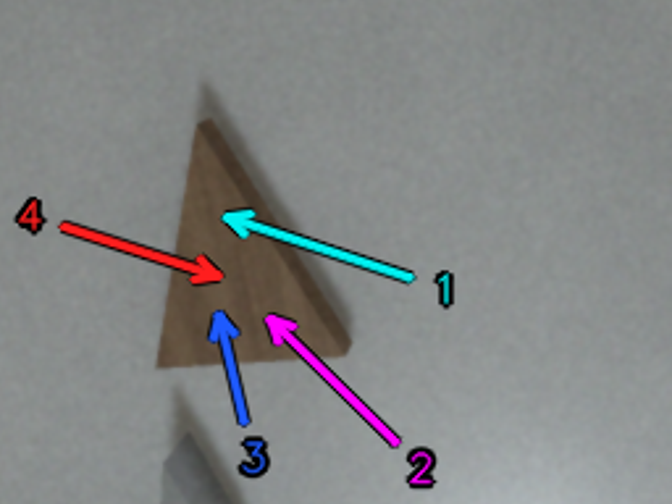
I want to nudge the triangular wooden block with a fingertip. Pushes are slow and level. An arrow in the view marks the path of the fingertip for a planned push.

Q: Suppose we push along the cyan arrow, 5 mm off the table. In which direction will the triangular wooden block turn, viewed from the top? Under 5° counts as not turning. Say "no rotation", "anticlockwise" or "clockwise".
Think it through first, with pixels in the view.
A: The push goes from [410, 277] to [227, 217].
In the view, it goes mostly left.
The center of mass is at [239, 282].
The push's line passes above the center of mass.
Pushing left, above the center of mass, turns it counterclockwise.
Answer: anticlockwise
